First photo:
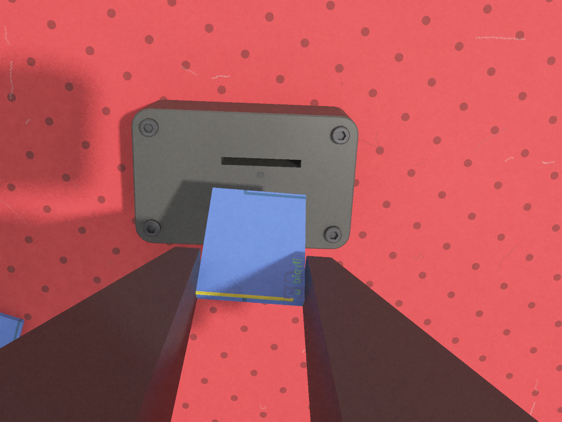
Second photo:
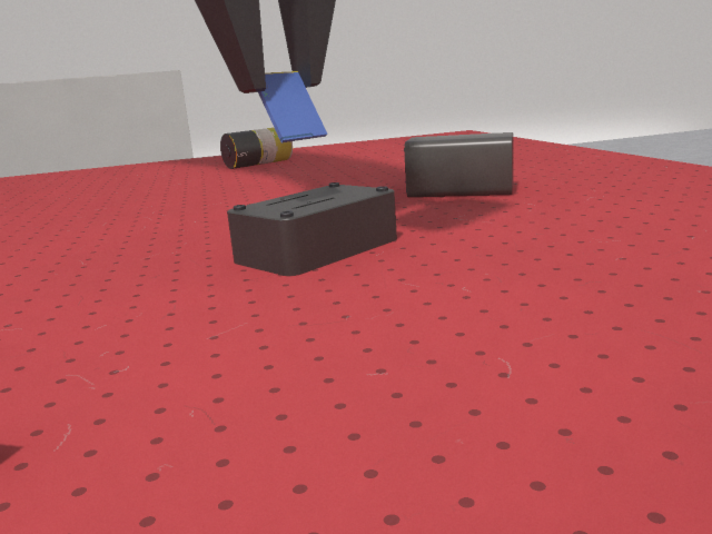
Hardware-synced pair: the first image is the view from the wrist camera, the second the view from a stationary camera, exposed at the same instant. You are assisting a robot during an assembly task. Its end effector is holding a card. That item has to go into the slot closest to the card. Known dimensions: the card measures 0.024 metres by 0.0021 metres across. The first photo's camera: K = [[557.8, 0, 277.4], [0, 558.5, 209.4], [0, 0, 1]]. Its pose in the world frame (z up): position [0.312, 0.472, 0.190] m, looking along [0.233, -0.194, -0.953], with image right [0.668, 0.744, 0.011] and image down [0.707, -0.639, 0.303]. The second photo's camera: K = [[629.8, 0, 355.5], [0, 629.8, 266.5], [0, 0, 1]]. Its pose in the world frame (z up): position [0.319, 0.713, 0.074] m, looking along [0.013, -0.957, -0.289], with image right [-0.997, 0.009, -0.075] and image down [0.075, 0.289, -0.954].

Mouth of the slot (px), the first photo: (261, 162)
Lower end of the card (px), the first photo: (259, 193)
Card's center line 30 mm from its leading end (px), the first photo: (250, 292)
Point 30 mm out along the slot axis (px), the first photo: (259, 188)
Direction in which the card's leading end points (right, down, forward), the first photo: [0.04, -0.76, 0.65]
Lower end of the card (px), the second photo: (305, 138)
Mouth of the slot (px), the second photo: (314, 203)
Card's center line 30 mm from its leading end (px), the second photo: (276, 77)
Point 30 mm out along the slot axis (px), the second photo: (307, 132)
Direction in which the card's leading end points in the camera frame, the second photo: [0.42, 0.90, -0.13]
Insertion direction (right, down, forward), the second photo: [0.08, 0.95, 0.29]
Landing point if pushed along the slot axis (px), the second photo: (311, 202)
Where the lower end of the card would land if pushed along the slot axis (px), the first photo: (261, 168)
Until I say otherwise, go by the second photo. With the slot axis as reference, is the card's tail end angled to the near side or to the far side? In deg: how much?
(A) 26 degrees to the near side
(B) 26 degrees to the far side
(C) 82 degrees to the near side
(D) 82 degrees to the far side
B
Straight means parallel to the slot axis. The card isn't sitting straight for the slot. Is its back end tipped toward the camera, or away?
Away
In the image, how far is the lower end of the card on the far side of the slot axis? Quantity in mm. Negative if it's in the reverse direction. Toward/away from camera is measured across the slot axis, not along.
1.5
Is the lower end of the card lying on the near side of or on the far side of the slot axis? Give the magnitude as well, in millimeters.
Far side, 1.5 mm
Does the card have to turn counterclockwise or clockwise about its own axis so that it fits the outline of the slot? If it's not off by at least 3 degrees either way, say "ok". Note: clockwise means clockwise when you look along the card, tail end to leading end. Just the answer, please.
ok
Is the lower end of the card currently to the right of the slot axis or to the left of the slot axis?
Left
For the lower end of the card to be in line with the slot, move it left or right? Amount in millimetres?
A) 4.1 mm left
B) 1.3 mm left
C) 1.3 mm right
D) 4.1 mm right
C
